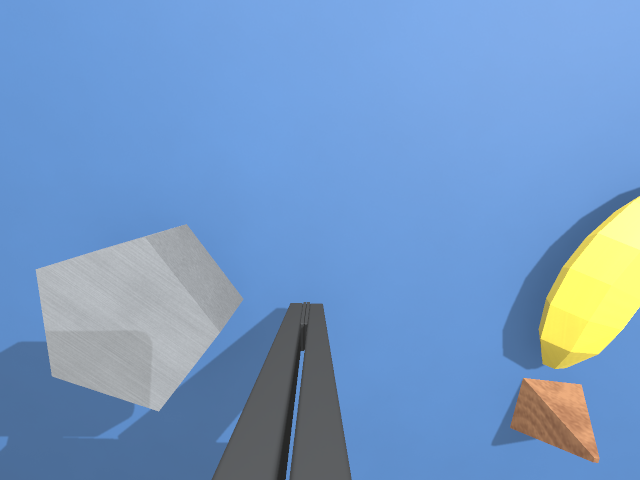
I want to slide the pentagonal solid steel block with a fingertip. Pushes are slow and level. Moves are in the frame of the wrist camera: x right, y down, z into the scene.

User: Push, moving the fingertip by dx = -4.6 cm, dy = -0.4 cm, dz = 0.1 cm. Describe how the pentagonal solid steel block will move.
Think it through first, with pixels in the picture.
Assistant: The push goes from (306, 314) to (217, 307).
In the picture, it goes mostly left.
The center of mass is at (147, 310). Projected to the push's height, it's at (158, 302).
The push's line passes through the center of mass.
Pushing left, through the center of mass, slides it with almost no turn.
Answer: It slides along with almost no turn.

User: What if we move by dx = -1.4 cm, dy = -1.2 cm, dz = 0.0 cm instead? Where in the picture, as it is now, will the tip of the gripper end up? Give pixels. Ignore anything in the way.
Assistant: (279, 292)

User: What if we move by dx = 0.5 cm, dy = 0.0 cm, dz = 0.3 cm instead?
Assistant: (316, 313)

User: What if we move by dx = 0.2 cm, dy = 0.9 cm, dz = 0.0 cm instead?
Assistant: (311, 333)

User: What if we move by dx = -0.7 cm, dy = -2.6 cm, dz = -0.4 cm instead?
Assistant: (292, 265)
